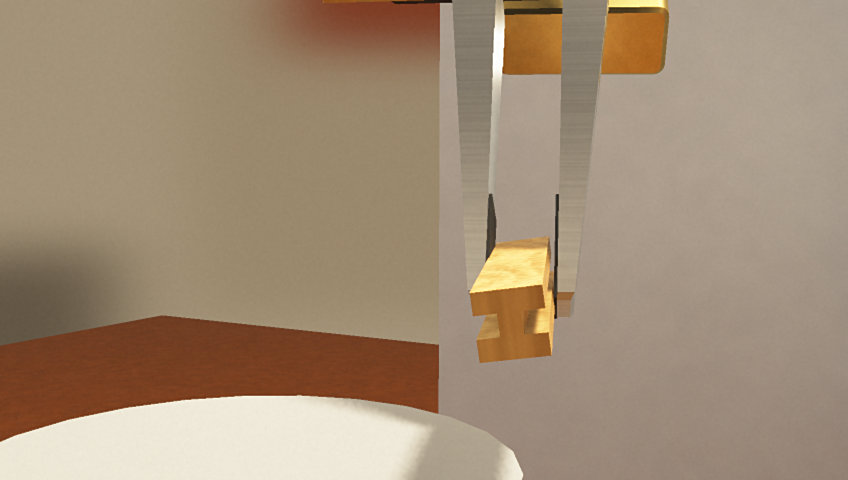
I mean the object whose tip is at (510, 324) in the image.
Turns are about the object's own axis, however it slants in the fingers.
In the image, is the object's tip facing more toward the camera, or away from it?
toward
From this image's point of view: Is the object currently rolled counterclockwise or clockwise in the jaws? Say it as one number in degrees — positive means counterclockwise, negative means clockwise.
+8.1
